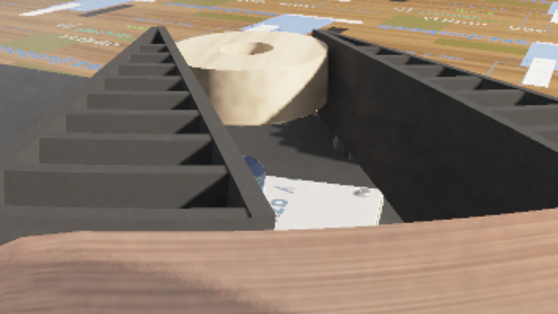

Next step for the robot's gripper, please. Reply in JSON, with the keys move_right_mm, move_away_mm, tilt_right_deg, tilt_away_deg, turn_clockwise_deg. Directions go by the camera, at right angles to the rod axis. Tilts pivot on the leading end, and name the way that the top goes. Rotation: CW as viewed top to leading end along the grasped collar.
{"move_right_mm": -1.0, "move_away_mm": 4.4, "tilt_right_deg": 2, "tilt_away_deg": 0, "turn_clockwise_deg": 0}
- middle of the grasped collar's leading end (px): (247, 98)
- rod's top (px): (242, 161)
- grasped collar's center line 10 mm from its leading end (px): (246, 54)
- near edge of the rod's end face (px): (242, 167)
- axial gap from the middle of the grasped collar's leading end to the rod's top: 16.8 mm
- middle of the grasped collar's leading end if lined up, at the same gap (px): (243, 92)
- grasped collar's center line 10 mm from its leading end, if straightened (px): (248, 54)
